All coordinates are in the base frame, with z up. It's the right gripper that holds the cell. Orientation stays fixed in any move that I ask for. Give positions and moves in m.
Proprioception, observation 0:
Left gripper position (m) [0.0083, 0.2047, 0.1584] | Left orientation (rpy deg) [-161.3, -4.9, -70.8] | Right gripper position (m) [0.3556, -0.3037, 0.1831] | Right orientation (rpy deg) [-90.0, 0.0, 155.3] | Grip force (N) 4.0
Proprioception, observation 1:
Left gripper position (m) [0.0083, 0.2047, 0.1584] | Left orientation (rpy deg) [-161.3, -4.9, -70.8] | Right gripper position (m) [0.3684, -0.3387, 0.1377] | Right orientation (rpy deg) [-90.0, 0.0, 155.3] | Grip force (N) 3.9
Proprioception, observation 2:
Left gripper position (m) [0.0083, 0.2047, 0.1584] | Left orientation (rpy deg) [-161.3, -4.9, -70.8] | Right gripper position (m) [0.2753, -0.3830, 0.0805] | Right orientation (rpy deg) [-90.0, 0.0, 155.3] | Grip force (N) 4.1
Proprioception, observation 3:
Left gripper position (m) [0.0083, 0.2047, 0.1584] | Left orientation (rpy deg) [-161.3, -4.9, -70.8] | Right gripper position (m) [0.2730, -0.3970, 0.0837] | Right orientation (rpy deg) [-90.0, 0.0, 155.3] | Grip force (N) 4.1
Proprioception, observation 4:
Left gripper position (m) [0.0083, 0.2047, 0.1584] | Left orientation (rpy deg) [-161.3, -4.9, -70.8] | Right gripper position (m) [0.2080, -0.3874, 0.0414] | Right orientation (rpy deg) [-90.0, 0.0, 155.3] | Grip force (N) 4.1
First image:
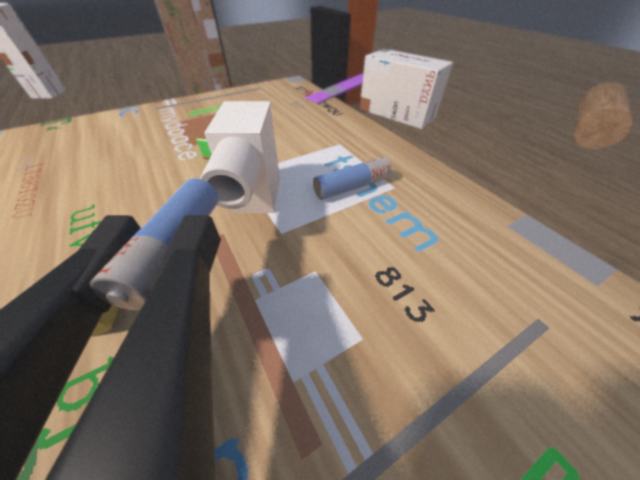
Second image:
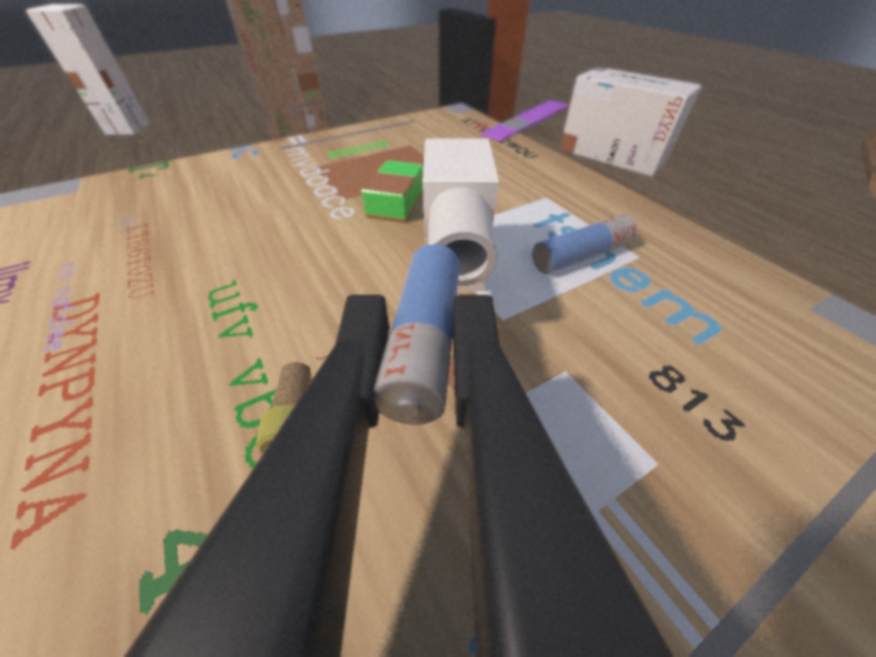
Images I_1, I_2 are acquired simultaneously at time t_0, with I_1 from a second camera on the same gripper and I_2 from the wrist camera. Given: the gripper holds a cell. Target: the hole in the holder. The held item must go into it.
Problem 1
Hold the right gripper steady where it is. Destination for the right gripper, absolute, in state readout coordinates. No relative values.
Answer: [0.2080, -0.3874, 0.0414]
